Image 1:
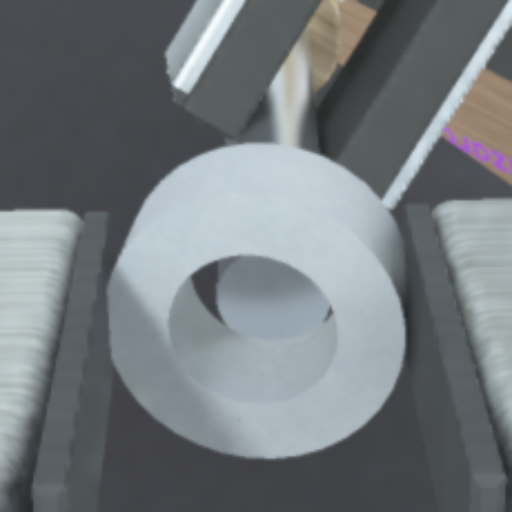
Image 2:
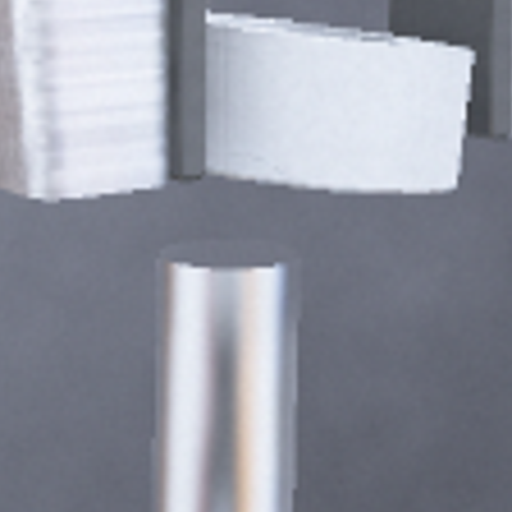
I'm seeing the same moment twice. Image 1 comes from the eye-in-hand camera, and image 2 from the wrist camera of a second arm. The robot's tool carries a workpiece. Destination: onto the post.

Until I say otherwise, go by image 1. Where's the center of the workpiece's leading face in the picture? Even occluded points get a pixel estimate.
[267, 270]

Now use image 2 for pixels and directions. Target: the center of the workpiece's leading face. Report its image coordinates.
[290, 166]

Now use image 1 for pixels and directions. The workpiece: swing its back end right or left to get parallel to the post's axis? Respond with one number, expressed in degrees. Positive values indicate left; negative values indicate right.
-7.1

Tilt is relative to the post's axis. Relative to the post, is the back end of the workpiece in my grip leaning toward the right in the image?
No

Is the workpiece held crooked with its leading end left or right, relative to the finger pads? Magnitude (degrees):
right, 8.6°

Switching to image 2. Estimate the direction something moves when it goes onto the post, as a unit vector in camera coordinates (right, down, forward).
[-0.03, 1.00, 0.03]

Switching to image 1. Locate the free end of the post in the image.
[273, 297]

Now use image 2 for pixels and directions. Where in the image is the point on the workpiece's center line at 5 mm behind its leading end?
[300, 87]

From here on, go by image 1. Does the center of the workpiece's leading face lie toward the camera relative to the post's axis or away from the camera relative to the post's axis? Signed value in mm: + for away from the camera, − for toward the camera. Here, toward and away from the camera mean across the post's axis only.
-6.2

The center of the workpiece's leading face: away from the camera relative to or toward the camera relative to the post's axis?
toward

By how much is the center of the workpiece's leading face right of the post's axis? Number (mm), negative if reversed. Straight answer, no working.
-0.5

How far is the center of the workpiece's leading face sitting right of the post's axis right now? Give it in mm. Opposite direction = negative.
-0.5

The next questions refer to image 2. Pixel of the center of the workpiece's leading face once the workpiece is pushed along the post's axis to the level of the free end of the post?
[287, 271]

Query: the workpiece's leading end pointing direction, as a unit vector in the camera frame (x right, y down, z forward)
[-0.13, 0.99, -0.05]

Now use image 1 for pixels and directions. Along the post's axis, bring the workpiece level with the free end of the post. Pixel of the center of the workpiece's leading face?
[267, 229]

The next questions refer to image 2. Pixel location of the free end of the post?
[229, 253]

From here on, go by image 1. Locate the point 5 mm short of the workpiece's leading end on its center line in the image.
[259, 304]
